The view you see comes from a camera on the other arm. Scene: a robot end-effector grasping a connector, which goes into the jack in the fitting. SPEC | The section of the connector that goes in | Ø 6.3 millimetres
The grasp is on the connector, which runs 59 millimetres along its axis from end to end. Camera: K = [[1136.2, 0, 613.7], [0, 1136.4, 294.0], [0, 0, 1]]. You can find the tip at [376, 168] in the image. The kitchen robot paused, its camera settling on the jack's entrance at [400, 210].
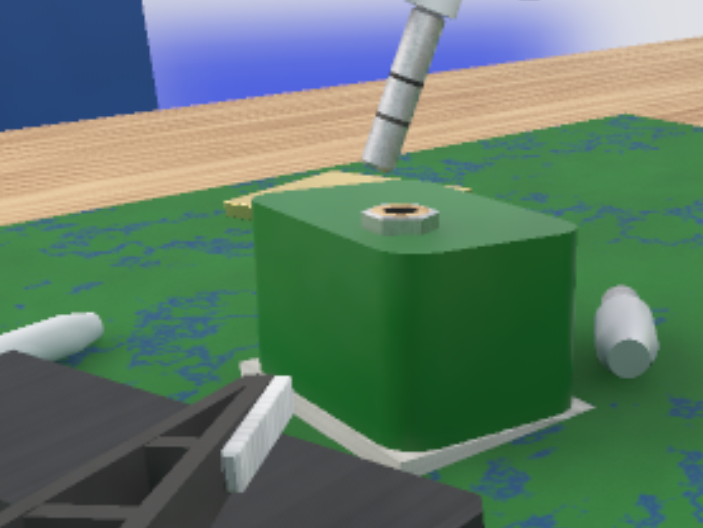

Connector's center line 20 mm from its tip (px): [412, 63]
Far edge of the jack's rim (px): [400, 206]
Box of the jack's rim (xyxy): [382, 206, 418, 214]
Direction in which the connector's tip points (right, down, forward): [-0.35, 0.92, 0.15]
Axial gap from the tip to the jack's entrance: 8 mm
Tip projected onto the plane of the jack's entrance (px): [377, 211]
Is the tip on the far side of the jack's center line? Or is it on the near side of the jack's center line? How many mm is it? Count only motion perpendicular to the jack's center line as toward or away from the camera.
Can't tell exactly from this view: probably between 6 mm to the near side and 4 mm to the far side. A closer look or another angle would help.
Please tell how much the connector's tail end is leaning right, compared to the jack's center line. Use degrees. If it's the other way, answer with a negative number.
19
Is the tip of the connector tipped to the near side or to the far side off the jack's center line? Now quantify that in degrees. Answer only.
Near side, 3 deg
